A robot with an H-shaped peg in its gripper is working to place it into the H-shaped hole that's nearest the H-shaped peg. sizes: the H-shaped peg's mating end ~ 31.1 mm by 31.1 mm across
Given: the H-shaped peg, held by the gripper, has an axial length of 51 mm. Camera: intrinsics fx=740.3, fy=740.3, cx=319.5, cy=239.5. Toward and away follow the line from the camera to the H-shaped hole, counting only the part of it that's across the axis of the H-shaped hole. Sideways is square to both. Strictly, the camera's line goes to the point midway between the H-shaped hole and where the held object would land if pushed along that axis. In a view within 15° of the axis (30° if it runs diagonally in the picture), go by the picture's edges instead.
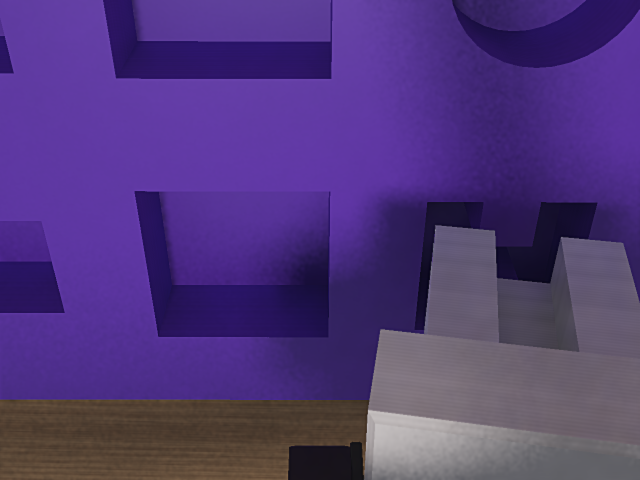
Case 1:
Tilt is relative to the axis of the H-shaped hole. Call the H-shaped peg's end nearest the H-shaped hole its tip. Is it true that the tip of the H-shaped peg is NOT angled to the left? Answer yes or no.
yes
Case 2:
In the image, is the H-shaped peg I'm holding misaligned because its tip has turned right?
Yes
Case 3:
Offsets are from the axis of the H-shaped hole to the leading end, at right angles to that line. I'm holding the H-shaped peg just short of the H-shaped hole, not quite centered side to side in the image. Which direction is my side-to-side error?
Rightward.
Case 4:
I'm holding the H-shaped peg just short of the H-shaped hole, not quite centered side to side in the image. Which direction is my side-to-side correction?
Leftward.
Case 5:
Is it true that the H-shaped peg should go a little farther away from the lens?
Yes
